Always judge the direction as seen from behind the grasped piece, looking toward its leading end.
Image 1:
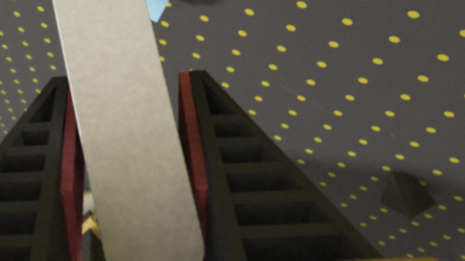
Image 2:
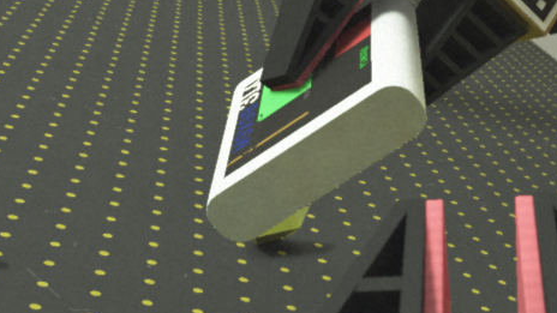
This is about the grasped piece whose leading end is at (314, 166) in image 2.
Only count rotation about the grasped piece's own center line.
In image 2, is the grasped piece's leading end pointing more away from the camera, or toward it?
toward
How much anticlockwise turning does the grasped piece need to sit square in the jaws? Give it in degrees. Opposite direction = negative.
-10
